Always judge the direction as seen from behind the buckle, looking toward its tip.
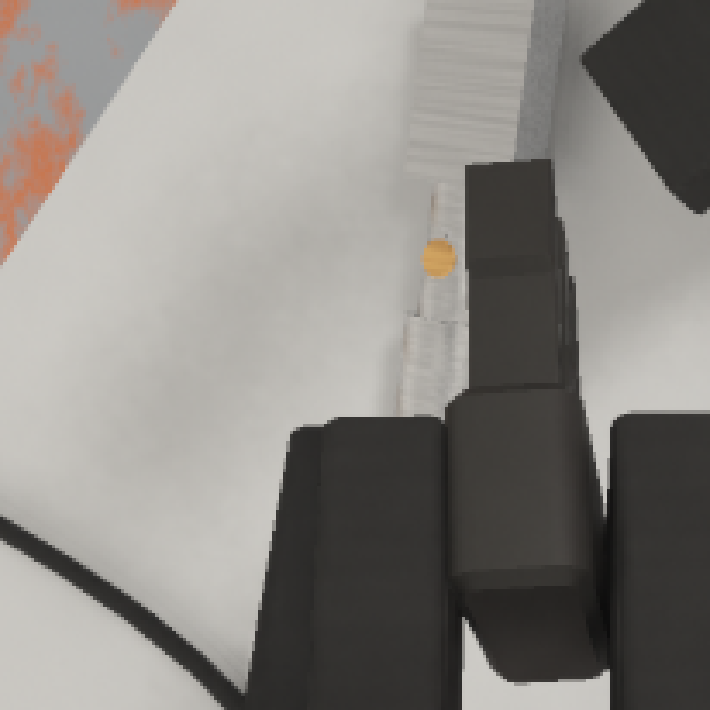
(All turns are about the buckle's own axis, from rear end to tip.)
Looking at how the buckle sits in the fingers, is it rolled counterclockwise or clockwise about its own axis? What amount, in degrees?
counterclockwise, 6°

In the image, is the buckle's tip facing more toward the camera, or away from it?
away

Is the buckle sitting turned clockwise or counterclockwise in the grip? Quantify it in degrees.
counterclockwise, 6°
